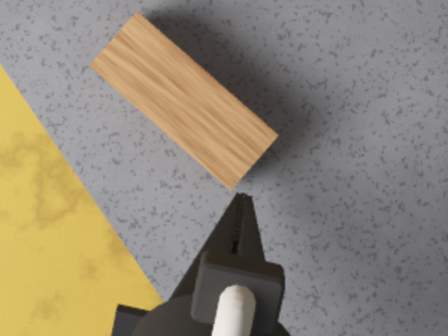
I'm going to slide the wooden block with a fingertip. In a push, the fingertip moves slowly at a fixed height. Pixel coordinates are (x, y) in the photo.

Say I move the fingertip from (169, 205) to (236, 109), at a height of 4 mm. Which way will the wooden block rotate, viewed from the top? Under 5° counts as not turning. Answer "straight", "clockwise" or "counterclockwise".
counterclockwise
